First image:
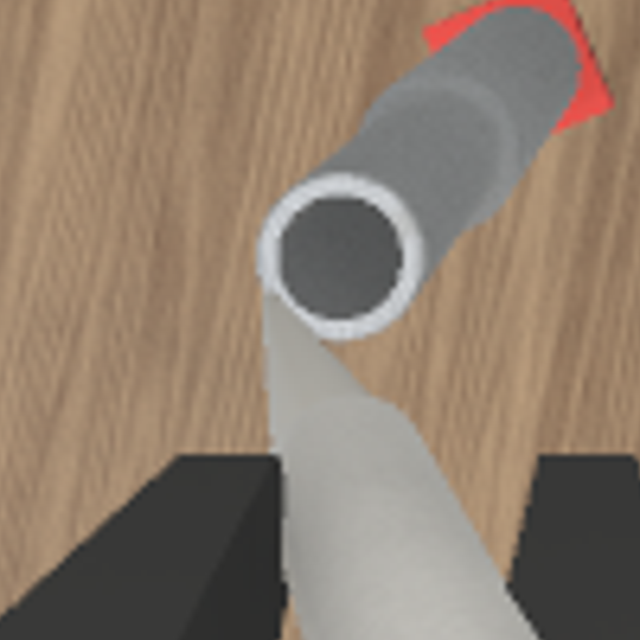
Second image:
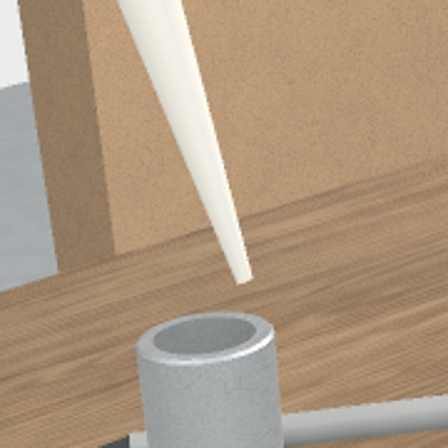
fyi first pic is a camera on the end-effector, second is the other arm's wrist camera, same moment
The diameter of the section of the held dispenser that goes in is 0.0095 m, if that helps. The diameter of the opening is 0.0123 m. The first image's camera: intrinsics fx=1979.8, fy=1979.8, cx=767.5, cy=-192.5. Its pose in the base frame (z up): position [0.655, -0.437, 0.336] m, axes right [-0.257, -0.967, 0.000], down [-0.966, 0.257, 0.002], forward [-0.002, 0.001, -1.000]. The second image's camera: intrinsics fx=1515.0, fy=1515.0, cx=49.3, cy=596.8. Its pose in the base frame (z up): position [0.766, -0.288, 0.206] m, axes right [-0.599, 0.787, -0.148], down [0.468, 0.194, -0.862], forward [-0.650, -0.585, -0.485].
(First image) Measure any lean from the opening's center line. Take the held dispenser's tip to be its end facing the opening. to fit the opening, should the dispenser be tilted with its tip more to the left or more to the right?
right
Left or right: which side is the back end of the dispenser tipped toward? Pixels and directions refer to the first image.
Right
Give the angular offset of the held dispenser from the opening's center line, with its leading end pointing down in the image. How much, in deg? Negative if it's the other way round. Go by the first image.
1
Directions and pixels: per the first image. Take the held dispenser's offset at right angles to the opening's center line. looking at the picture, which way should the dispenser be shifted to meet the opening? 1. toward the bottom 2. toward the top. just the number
2
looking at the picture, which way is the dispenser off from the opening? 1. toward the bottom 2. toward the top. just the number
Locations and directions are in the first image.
1
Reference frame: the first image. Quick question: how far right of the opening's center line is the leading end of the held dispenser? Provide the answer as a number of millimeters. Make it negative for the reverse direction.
-5
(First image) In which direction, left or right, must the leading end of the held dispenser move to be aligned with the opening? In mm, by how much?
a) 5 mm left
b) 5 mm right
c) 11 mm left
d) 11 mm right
b
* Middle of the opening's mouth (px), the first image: (339, 257)
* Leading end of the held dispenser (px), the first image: (271, 302)
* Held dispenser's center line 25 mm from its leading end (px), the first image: (300, 369)
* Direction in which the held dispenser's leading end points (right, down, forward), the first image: [-0.33, 0.01, 0.94]
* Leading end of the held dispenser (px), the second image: (245, 281)
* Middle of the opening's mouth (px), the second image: (204, 335)
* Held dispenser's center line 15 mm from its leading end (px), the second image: (202, 155)
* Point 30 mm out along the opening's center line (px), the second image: (177, 77)
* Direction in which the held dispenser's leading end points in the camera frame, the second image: [0.35, 0.91, 0.22]
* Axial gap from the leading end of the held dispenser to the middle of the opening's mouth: 7 mm
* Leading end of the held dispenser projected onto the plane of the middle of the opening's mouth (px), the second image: (249, 335)
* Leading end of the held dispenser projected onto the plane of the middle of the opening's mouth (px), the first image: (288, 284)
